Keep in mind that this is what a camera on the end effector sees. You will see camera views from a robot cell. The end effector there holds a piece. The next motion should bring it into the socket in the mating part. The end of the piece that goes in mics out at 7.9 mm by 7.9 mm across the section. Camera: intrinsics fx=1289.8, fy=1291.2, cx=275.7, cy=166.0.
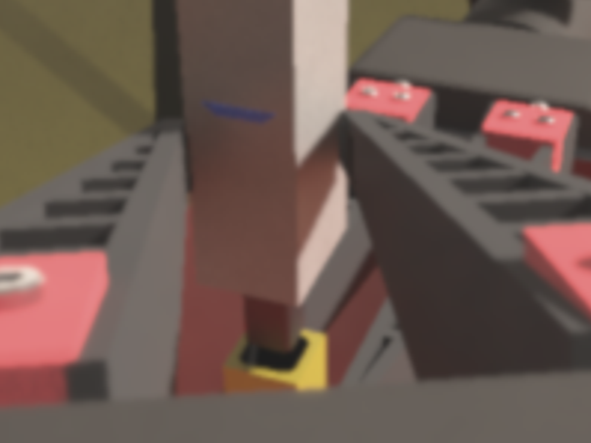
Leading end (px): [275, 333]
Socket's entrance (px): [274, 350]
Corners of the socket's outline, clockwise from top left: [258, 326], [311, 338], [291, 374], [237, 361]
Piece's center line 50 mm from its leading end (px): [266, 43]
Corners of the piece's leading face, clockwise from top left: [261, 312], [307, 323], [290, 354], [242, 343]
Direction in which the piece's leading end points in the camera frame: [0.02, 0.85, 0.53]
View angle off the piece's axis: 51 degrees
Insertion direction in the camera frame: [0.03, 0.85, 0.53]
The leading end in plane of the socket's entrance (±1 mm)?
No
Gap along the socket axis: 3.0 mm
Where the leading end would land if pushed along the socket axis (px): [275, 348]
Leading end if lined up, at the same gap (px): [274, 335]
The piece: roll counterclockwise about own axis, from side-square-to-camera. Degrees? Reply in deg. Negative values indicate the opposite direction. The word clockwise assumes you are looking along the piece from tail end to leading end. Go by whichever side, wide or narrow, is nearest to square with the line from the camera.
-22
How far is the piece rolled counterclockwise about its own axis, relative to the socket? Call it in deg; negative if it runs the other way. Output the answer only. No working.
0
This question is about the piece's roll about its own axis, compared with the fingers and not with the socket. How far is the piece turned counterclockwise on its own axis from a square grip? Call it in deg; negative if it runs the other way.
-25
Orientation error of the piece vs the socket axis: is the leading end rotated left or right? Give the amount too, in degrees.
0 degrees
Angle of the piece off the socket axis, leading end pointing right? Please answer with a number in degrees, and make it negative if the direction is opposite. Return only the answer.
0
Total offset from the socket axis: 0.5 mm
